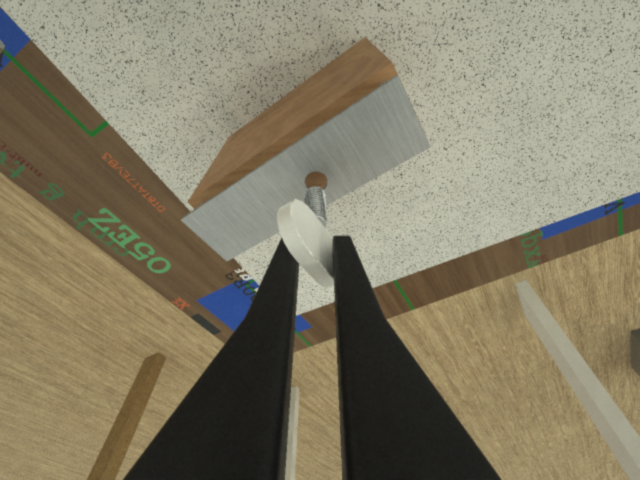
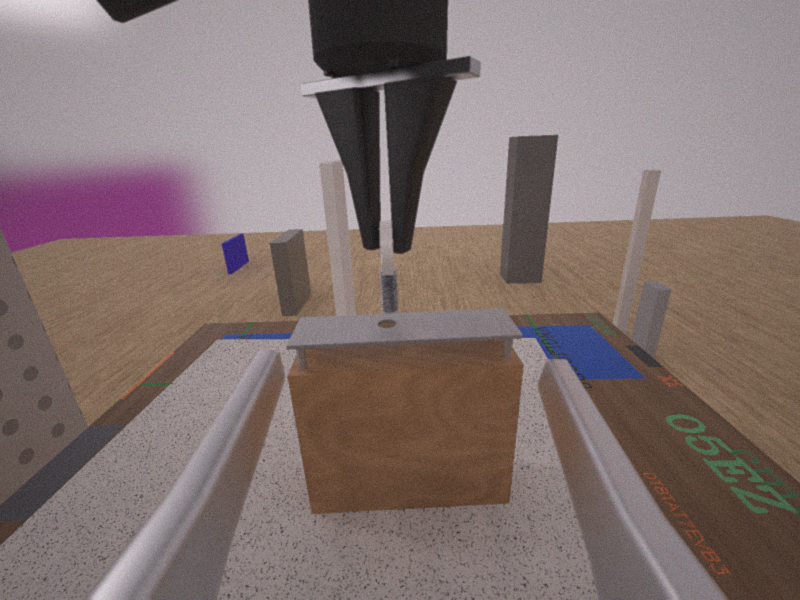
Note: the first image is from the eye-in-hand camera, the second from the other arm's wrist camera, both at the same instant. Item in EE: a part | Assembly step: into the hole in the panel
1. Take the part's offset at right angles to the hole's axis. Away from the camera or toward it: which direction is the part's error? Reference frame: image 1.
Away from the camera.

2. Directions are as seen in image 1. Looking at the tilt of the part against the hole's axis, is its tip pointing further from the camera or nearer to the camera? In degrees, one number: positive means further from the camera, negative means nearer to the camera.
0.0
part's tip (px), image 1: (315, 195)
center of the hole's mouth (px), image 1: (316, 182)
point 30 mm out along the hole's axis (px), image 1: (315, 216)
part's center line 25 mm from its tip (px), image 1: (314, 225)
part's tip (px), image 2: (390, 310)
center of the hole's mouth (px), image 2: (387, 323)
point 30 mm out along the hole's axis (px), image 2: (384, 274)
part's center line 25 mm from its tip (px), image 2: (388, 268)
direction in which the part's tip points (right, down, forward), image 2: [0.04, 0.93, 0.37]
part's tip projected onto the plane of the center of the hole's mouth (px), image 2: (390, 321)
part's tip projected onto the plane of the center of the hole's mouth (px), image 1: (315, 188)

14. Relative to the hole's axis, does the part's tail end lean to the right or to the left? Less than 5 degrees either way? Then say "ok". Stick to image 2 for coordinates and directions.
ok
